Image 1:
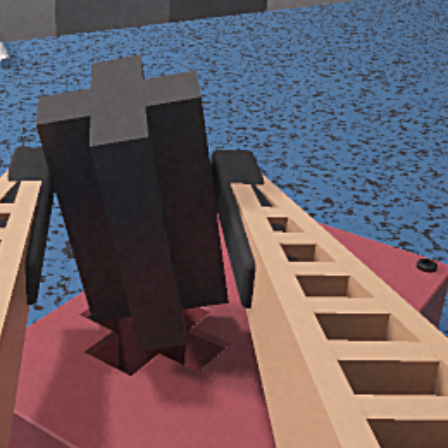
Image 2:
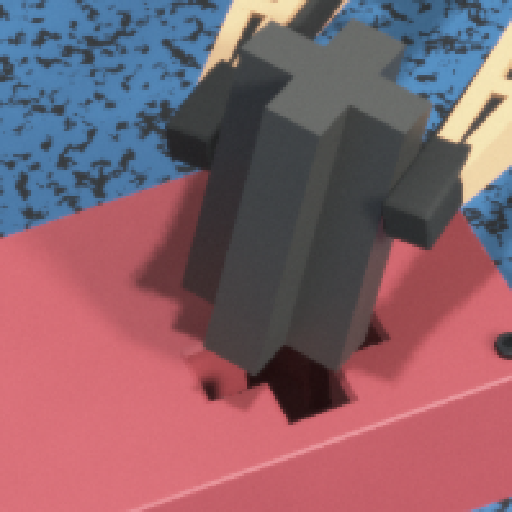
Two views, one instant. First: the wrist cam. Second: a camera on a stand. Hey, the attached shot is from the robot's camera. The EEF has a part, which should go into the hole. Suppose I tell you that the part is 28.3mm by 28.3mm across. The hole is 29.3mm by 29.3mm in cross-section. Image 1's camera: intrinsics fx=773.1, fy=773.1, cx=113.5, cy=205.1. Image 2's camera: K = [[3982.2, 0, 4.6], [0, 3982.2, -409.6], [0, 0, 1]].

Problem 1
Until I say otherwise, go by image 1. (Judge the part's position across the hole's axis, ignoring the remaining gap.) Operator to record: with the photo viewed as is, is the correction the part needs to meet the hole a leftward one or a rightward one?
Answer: Leftward
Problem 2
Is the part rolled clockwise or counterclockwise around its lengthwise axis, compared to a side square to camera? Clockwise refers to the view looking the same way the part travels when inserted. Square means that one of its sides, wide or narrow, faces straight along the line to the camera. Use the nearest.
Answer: Clockwise
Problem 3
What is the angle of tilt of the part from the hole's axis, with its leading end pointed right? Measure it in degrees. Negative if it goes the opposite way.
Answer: 11
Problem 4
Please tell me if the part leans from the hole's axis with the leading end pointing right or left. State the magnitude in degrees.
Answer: 11° right
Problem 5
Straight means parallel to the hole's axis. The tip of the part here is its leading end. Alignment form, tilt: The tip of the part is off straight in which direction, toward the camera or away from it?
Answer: The tip is off straight by 12° away from the camera.
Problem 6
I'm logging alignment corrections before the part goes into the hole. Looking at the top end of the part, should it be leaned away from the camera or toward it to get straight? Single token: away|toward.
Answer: away
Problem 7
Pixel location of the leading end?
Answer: (159, 296)
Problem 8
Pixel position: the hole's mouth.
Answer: (153, 328)
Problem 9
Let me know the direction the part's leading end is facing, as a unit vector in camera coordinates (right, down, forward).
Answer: [0.18, 0.78, 0.60]
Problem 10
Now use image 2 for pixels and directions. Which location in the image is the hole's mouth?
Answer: (283, 344)
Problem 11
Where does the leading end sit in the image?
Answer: (272, 313)
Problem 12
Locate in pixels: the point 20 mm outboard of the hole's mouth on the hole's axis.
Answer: (274, 256)
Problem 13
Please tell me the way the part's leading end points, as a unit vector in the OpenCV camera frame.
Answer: [-0.16, 0.83, 0.54]
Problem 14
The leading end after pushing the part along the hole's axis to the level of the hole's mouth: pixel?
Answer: (276, 346)
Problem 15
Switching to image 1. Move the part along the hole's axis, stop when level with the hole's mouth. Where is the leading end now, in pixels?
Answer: (157, 326)
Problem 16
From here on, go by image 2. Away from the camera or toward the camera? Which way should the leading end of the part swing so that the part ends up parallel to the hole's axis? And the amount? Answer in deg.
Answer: 3° away
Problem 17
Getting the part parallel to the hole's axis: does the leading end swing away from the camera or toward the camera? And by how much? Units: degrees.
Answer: 3° away
